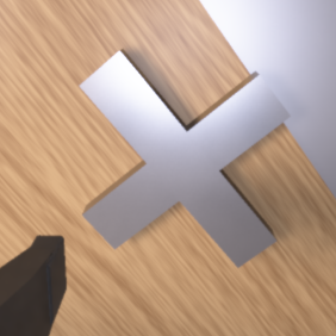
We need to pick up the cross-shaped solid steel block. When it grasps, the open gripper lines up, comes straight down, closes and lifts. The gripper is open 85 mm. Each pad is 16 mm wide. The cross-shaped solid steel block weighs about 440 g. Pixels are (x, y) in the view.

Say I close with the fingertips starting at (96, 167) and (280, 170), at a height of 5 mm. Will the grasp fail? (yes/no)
no
